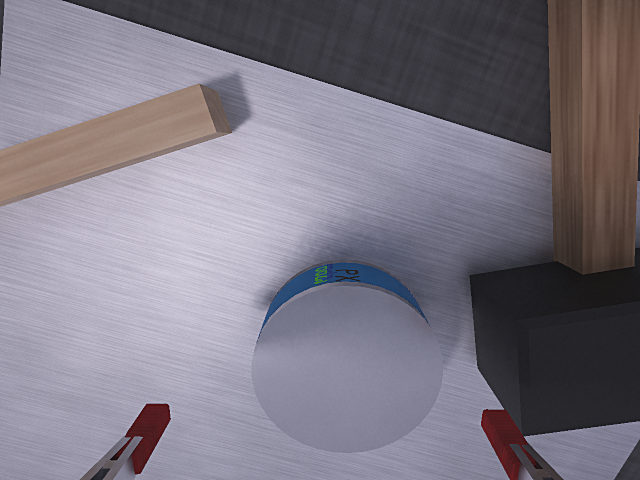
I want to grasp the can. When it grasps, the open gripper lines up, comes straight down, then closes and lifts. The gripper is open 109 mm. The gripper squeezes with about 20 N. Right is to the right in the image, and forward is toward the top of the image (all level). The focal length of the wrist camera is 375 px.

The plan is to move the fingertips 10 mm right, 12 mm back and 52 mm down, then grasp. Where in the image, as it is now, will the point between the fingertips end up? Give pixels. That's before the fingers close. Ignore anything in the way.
(344, 360)

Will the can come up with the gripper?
Yes.
